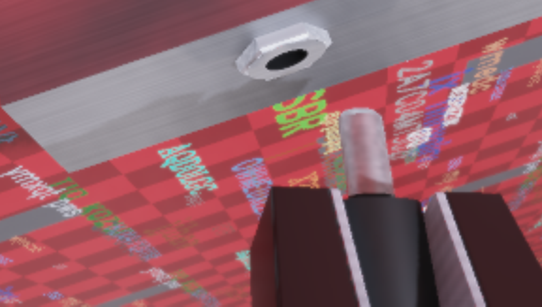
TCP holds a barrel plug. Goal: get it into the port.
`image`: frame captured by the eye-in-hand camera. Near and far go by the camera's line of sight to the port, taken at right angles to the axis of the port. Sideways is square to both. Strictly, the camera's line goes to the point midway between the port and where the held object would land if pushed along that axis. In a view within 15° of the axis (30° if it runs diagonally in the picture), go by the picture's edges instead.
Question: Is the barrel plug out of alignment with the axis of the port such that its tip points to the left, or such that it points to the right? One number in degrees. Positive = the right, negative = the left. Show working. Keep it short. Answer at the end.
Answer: Tip at (358, 111)
20 mm back along its center line: (385, 287)
If it were straight, that would be at (436, 279)
The difference has a component of 50.6 px to the left
At about 8.86 px/mm, that's 50.6 / 8.86 = 5.7 mm
Its tail end leans asin(5.7 / 20) = 17° that way, so its tip points to the right
=> 17
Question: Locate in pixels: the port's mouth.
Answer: (286, 59)
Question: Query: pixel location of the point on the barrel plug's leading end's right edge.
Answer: (374, 111)
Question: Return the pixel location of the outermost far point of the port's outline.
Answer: (290, 66)
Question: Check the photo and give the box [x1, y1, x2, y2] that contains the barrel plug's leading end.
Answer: [343, 108, 374, 115]
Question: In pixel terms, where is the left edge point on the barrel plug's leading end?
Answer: (343, 112)
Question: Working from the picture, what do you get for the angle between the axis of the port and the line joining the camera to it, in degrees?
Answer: 70
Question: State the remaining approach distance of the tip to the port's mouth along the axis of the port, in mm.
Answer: 9.0 mm
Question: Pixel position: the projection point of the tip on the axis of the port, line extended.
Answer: (314, 123)
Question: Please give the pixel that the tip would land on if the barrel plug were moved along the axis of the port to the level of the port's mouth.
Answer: (329, 48)
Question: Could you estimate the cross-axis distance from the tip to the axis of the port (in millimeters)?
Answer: 6.1
